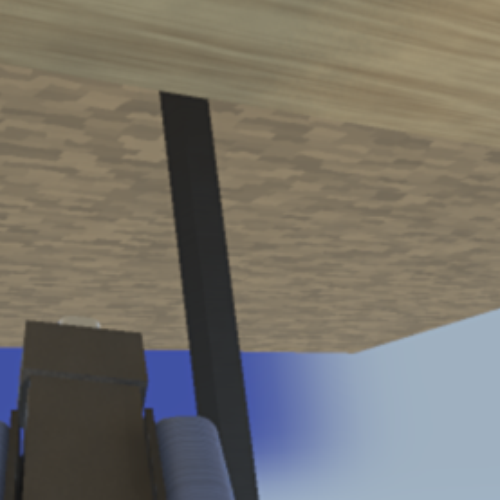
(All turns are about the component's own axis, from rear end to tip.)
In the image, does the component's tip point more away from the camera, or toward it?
away
